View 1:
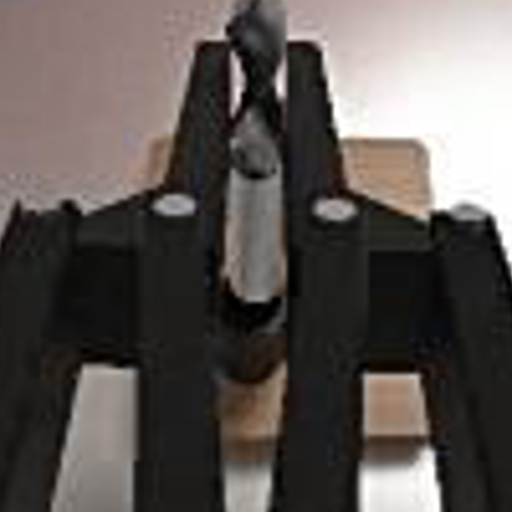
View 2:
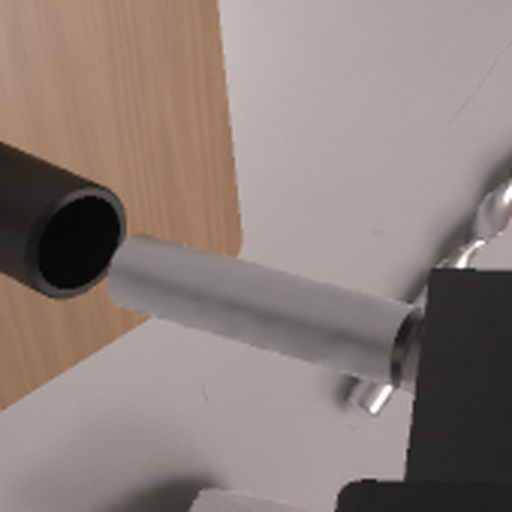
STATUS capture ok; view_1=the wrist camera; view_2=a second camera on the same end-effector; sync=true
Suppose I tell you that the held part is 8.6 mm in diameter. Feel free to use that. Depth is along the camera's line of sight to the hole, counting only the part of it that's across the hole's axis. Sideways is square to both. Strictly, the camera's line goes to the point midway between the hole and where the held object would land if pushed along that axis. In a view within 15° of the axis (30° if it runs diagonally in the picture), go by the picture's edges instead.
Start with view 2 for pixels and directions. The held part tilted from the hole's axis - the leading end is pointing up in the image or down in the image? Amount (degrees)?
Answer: Down, 8°
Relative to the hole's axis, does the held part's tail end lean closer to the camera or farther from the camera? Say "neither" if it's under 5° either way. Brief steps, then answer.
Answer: If it were straight, the held part would be seen about 47° from end-on
It's seen about 54° from end-on
Its tail end leans 54 - 47 = 7° farther from the camera, so its leading end points closer to the camera
Final answer: Farther
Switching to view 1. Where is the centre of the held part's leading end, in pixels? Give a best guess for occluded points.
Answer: (256, 284)
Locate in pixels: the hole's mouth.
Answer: (249, 302)
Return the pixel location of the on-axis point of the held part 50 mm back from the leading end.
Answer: (256, 100)
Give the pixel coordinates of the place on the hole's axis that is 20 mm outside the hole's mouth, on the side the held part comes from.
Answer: (250, 259)
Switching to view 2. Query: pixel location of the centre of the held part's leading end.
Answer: (127, 268)
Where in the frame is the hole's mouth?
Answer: (80, 242)
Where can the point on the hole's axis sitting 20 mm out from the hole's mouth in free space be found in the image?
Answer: (201, 300)
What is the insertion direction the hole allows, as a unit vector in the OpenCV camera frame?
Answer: [-0.83, -0.28, 0.48]
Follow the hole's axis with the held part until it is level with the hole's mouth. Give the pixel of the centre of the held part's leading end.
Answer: (85, 248)
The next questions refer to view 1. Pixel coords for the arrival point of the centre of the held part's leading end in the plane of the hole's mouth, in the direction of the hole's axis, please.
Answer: (255, 299)
